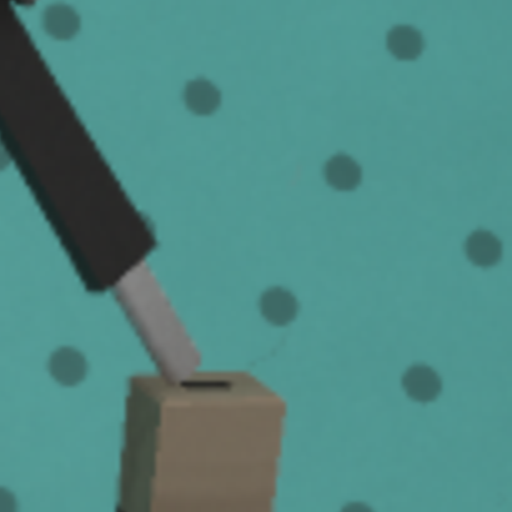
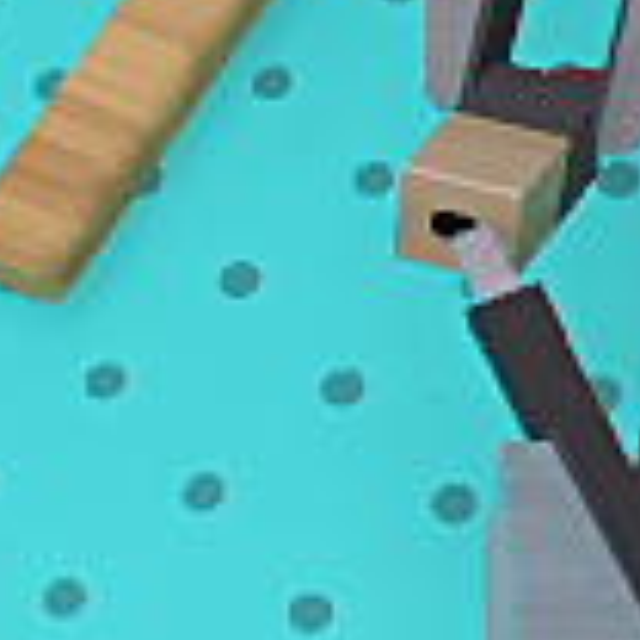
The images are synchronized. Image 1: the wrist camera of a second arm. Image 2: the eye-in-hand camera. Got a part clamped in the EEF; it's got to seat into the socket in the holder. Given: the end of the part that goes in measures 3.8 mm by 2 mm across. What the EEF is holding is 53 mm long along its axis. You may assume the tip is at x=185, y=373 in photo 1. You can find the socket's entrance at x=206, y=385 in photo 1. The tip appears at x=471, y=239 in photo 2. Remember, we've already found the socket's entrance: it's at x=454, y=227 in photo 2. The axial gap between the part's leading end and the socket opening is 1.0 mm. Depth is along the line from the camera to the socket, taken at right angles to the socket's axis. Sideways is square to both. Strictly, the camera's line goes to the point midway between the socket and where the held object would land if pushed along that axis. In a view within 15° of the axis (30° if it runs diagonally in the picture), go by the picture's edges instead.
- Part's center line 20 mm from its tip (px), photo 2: x=536, y=369
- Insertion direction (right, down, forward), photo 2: [0.51, -0.48, 0.72]

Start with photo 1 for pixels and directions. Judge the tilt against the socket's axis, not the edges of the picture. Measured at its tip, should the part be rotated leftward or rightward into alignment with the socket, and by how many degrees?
Leftward, 32°

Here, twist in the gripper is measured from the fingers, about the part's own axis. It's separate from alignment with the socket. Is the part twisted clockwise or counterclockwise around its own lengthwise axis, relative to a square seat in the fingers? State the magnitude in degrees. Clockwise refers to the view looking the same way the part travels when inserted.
Unclear from this view: somewhere between 1° clockwise and 34° counterclockwise. A closer look or another angle would help.
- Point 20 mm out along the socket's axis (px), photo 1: x=232, y=145
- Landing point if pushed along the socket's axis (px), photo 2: x=475, y=233

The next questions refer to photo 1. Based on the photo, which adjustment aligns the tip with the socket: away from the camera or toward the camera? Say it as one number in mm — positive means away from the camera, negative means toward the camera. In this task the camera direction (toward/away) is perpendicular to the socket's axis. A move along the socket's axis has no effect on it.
0.5

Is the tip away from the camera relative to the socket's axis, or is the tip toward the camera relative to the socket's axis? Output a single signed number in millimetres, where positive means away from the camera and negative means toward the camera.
-0.5

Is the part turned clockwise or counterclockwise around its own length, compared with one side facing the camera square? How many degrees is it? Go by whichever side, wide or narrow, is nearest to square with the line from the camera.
Hard to tell from this view: probably between 13° counterclockwise and 63° counterclockwise. I'd look again from closer, or from another side.
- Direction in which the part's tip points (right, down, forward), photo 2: [-0.06, -0.57, 0.82]

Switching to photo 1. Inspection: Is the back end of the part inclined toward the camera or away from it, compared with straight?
The back end is inclined 12° toward the camera.
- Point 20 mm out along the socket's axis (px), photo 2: x=364, y=333

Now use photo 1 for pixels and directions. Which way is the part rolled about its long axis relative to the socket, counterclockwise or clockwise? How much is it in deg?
Can't tell exactly from this view: probably between 10° clockwise and 26° counterclockwise. A closer look or another angle would help.
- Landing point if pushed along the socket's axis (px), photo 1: x=184, y=385
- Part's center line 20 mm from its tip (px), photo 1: x=68, y=177
